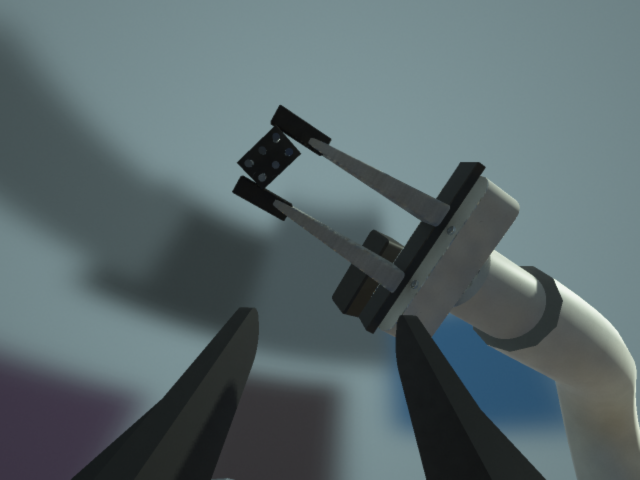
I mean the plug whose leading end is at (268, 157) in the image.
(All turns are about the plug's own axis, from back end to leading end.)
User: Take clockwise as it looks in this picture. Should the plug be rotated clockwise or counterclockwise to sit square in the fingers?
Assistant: Counterclockwise
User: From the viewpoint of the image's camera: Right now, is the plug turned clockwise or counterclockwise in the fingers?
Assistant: Clockwise
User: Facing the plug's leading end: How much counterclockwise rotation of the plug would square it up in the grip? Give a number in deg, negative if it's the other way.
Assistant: 17
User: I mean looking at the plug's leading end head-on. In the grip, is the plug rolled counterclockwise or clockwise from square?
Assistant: Clockwise
